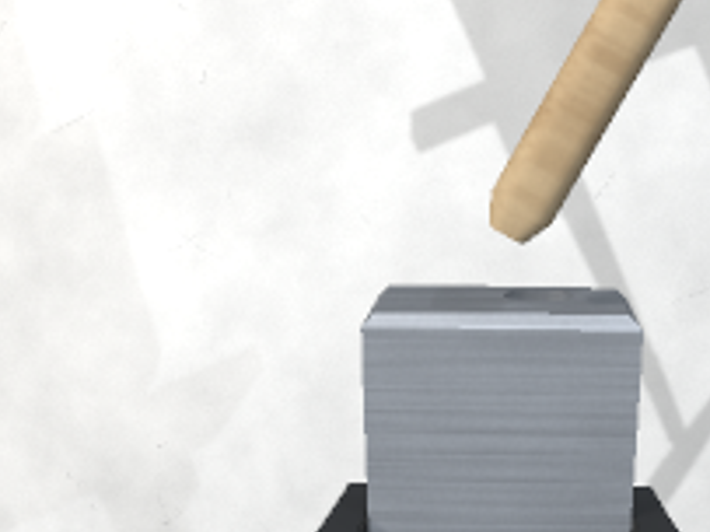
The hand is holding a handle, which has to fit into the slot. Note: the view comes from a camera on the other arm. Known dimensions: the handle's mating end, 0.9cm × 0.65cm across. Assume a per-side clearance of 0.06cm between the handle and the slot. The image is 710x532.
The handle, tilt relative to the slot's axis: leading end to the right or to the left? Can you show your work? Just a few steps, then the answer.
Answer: Leading end at [506, 233]
30 mm back along its center line: [620, 36]
If it were straight, that would be at [509, 6]
The difference has a component of 111.1 px to the right
At about 7.86 px/mm, that's 111.1 / 7.86 = 14.1 mm
Its back end leans asin(14.1 / 30) = 28° that way, so its leading end points to the left
So: Left

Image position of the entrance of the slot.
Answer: [538, 295]

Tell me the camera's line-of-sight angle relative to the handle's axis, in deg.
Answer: 81°

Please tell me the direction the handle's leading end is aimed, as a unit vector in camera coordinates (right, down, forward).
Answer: [-0.48, 0.81, 0.34]

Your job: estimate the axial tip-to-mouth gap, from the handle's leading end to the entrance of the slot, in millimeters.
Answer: 11.5 mm

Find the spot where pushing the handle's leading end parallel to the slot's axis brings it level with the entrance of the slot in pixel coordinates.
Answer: [505, 318]

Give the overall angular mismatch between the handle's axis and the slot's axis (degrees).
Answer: 28°
